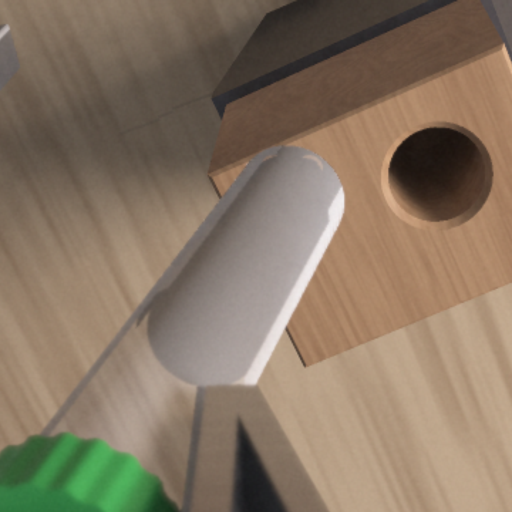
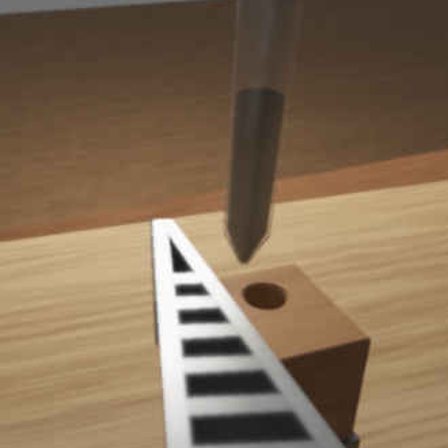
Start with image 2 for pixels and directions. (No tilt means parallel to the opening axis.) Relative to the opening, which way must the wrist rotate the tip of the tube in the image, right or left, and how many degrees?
Right, 3 degrees

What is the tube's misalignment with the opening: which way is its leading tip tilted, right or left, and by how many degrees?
Left, 3 degrees

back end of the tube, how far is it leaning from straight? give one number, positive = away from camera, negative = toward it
-11°

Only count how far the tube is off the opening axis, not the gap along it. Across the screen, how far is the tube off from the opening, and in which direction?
8.8 mm to the left

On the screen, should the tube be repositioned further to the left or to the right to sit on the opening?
It should be repositioned further to the right.

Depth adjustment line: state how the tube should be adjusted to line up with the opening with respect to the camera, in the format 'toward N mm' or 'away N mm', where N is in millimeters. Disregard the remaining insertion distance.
away 21.9 mm
